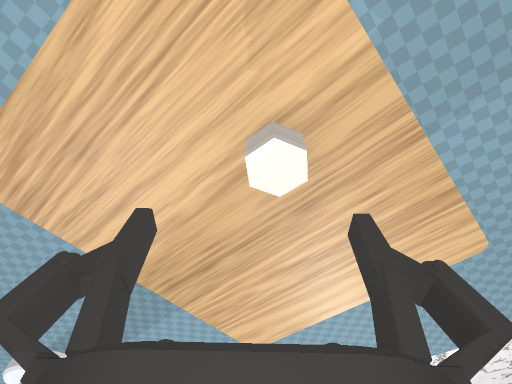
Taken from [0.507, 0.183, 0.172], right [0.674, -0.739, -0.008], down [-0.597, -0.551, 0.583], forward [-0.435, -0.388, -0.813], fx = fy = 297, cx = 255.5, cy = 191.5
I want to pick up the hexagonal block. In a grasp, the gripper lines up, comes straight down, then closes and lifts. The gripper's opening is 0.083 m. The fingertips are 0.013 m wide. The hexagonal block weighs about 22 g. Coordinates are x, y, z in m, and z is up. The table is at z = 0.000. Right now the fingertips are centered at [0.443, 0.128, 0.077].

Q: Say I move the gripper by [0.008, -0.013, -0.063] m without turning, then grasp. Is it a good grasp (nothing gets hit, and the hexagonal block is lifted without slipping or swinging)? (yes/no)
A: yes

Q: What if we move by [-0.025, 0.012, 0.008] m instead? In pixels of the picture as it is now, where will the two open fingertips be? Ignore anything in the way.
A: [93, 249] and [289, 254]
